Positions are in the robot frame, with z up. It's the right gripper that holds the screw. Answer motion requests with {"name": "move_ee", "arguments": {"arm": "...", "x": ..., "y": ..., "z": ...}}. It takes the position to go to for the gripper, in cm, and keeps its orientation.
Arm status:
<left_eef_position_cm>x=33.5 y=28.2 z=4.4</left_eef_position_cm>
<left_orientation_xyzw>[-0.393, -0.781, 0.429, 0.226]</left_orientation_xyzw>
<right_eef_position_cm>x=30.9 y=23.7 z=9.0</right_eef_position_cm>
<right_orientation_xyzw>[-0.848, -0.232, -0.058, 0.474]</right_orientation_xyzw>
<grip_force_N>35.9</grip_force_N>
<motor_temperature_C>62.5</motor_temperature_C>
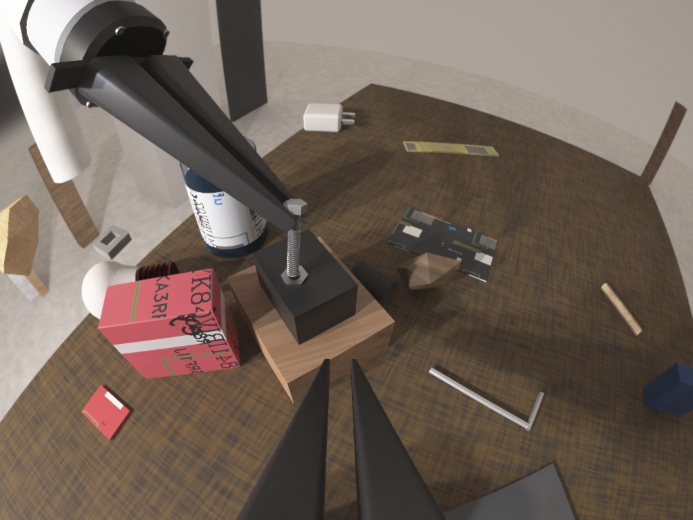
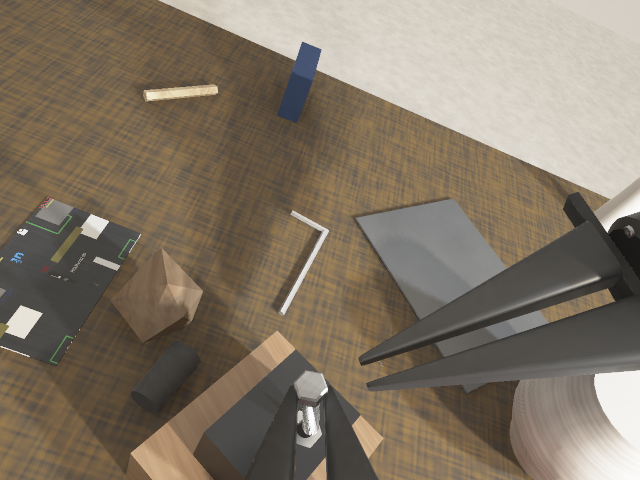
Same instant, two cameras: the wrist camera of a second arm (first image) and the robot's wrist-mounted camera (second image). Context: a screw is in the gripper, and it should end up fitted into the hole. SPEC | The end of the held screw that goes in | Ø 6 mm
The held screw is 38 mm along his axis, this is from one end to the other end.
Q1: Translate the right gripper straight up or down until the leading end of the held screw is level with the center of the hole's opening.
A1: {"name": "move_ee", "arguments": {"arm": "right", "x": 30.9, "y": 23.7, "z": 8.8}}
